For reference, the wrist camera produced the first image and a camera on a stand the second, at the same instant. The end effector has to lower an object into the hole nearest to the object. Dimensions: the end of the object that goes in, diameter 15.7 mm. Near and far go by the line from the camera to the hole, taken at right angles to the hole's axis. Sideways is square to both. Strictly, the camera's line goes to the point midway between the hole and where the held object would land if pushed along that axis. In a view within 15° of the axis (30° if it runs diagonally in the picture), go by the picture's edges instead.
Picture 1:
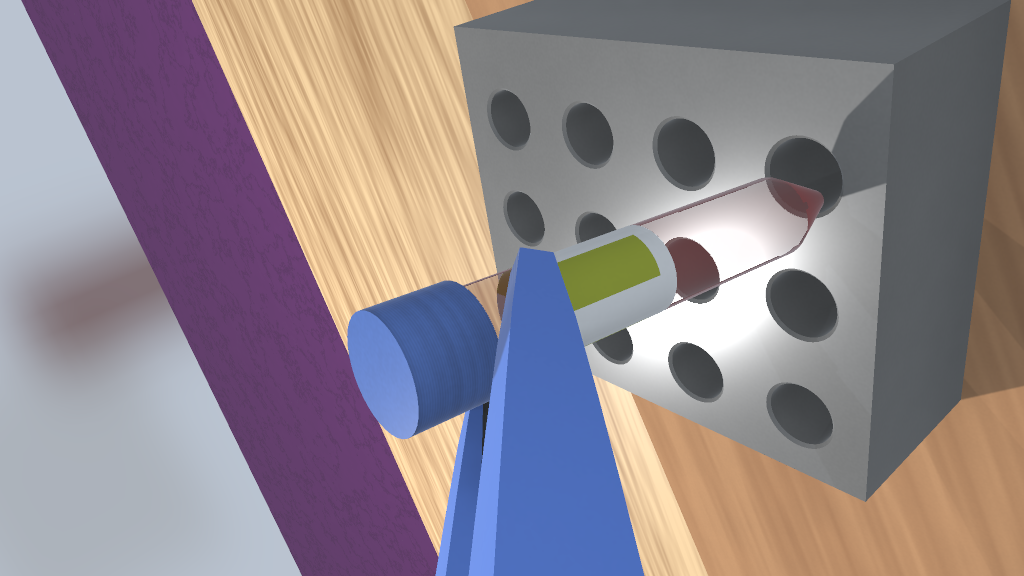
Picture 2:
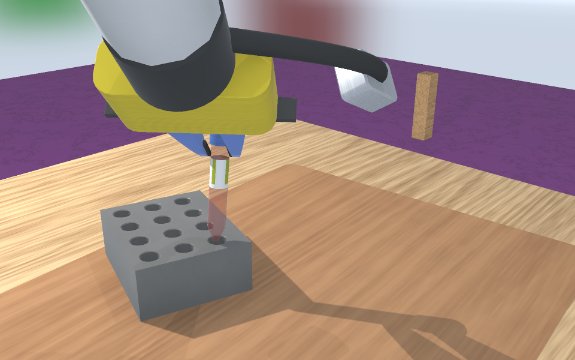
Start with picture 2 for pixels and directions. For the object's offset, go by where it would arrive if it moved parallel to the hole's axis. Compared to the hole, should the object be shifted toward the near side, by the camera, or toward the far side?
Toward the far side, 4.9 mm.
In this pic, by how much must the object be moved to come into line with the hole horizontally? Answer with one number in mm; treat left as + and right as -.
-1.8 mm
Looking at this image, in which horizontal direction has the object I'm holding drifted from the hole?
To the left.
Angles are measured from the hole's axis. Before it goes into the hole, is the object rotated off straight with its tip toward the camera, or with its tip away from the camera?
It's rotated with its tip toward the camera.
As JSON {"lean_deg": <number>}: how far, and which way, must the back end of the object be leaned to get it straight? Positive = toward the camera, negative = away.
{"lean_deg": 5}
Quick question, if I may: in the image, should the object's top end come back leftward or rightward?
It should come back 5° leftward.
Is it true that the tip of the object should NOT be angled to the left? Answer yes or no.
yes
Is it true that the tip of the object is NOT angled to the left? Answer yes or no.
no
